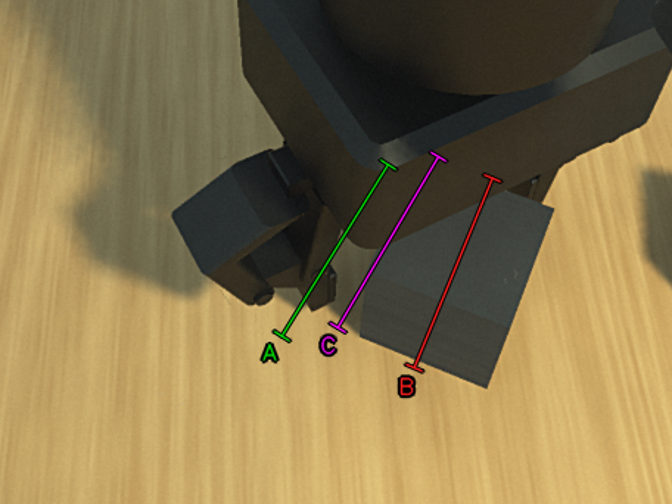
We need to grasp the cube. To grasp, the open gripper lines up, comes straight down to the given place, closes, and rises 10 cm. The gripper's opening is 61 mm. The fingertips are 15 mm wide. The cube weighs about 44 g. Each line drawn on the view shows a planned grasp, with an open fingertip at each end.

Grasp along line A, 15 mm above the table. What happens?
The fingers miss it, and close on air.
